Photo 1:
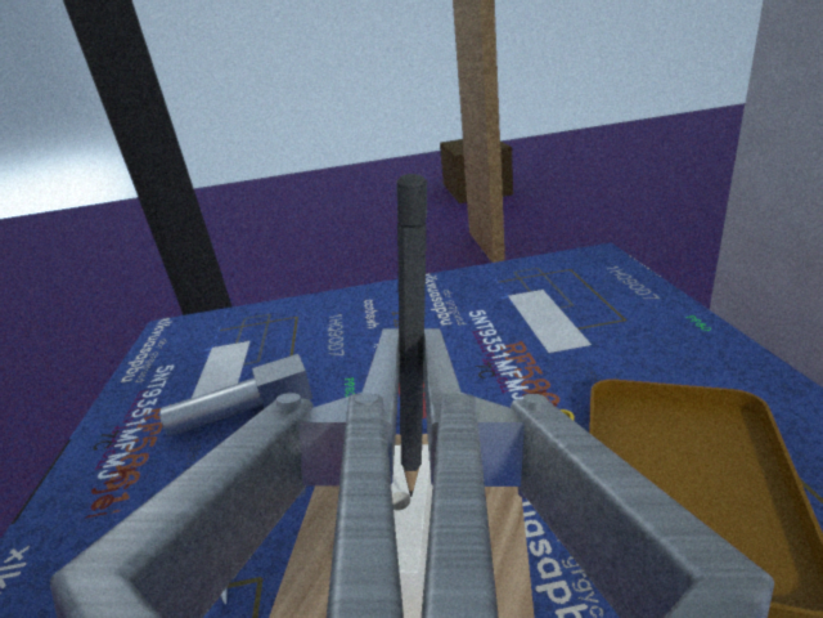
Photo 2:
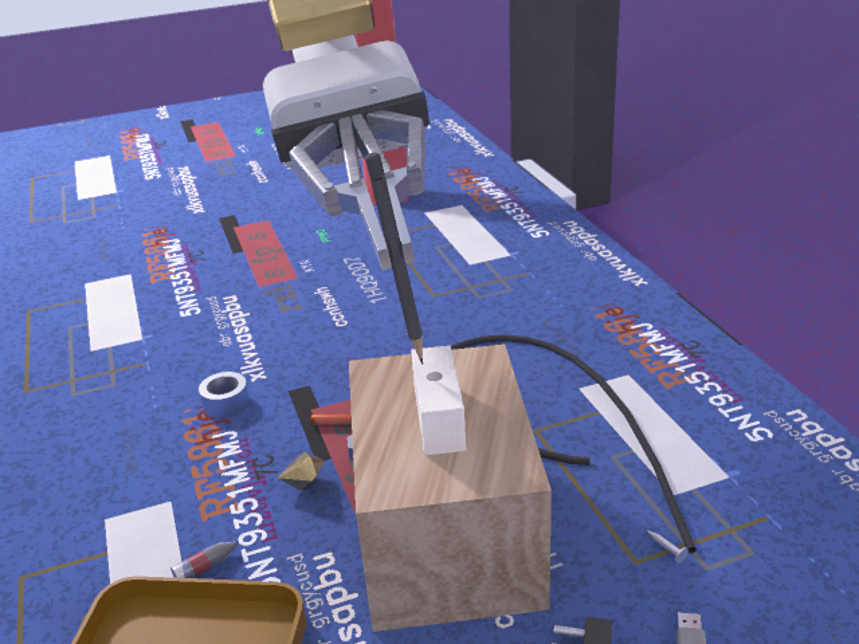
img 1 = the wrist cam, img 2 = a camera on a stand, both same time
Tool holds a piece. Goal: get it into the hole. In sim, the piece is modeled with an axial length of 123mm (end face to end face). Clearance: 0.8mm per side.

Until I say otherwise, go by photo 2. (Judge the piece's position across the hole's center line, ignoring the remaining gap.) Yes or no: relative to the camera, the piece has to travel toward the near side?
Yes

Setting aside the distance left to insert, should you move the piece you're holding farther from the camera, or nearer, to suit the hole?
Nearer

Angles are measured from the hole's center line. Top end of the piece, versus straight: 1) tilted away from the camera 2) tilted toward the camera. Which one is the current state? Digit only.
1

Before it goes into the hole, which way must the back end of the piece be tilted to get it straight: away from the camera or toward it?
The back end must be tilted 3° toward the camera.

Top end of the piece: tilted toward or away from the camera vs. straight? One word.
away

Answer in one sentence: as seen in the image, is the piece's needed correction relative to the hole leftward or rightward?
Its needed correction is rightward.

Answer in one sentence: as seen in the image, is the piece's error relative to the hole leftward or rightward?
Its error is leftward.

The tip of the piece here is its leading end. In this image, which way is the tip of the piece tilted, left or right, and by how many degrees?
Right, 8 degrees

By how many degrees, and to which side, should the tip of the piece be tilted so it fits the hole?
8° to the left
